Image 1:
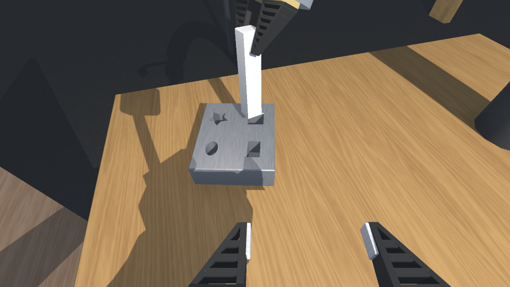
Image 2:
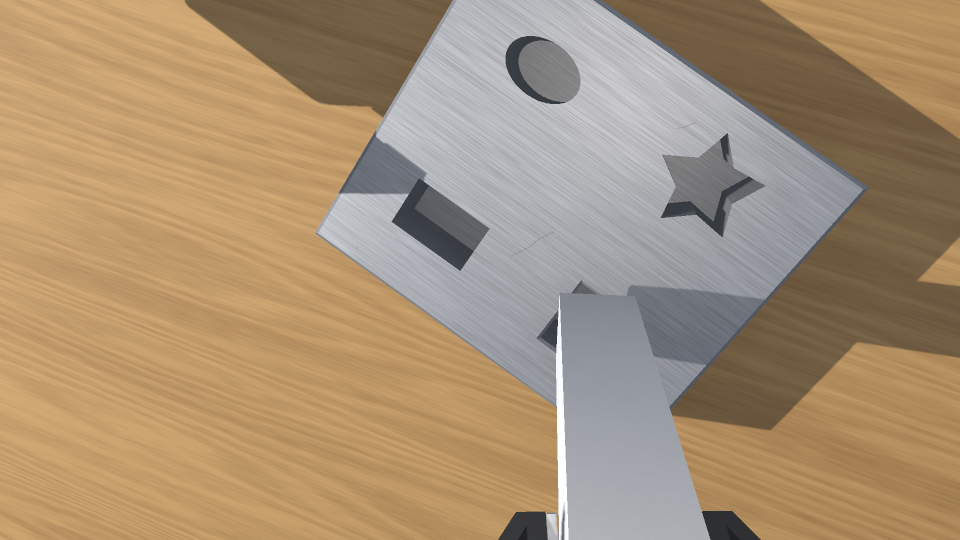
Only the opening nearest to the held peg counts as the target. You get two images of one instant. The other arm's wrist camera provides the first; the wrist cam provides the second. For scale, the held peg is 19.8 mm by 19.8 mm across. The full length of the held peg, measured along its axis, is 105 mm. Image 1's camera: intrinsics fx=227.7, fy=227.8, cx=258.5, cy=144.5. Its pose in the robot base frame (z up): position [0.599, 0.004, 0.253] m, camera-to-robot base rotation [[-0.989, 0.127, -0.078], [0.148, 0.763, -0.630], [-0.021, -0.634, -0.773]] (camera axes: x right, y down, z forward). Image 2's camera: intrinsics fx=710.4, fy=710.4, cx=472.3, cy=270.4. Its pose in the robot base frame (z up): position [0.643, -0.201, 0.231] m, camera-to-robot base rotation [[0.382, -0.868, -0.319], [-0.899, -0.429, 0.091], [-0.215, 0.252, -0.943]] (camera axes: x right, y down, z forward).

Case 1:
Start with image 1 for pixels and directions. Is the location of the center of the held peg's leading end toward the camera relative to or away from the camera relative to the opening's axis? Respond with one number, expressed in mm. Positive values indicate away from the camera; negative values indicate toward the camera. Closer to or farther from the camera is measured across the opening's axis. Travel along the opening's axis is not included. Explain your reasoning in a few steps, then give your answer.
Image 1: tip at [251, 113], opening at [255, 118]
Image 2: tip at [594, 327], opening at [589, 332]
Let g be the gap along the axis, d the offset away from image 1's camera, and s the offset to the right in image 1
s ≈ -5.6 mm
In image 1 it looks 6.9 mm out along the axis: 0.72 g + 0.69 d + 0.01 s = 6.9
In image 2 it looks 0.9 mm across the axis (right is positive): 0.93 d - 0.37 s = 0.9
Solving: g = 10.9 mm, d = -1.3 mm
=> -1.3

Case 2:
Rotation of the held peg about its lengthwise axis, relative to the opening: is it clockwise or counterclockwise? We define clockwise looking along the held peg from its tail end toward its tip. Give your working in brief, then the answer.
Across its tip, its midline runs from [245, 115] to [257, 111]
Matched to the opening, that would run from [244, 113] to [258, 113]
So it's rolled about 32° counterclockwise
=> counterclockwise

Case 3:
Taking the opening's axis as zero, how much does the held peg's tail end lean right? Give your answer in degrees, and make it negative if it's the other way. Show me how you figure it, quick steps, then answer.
Tip at [251, 113]
50 mm back along its center line: [249, 78]
If it were straight, that would be at [249, 81]
The difference has a component of 0.6 px right
At about 0.85 px/mm, that's 0.6 / 0.85 = 0.7 mm
Its tail end leans asin(0.7 / 50) = 1° that way, so its tip points left
=> +1

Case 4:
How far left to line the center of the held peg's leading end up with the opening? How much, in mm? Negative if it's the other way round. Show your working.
Tip at [251, 113], opening at [255, 118]
Gap along the axis ≈ 10.8 mm
Pushed straight in, it lands at [251, 119]
Its miss has a component of 4.1 px left
Scale that way ≈ 0.73 px/mm
Offset = 4.1 / 0.73 = 5.6 mm
=> -5.6

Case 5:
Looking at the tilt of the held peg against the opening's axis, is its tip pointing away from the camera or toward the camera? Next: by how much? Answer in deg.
toward, 8°

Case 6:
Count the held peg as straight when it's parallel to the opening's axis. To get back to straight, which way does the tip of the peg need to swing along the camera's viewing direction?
Away from the camera
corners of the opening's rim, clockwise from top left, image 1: [248, 113], [263, 113], [263, 124], [247, 123]
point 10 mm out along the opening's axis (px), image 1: [255, 113]
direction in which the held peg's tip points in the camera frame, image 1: [0.01, 0.73, 0.68]
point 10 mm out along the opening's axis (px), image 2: [587, 344]
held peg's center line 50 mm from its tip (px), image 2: [608, 425]
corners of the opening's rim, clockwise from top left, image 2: [581, 284], [641, 326], [597, 379], [540, 338]
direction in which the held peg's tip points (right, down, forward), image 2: [0.10, -0.33, 0.94]
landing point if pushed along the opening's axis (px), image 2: [596, 314]

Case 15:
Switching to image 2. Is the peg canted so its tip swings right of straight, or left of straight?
Left

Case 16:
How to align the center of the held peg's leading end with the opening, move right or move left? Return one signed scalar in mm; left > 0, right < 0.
+1.0

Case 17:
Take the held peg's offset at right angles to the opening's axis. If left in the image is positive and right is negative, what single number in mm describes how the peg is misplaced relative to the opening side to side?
-1.0 mm
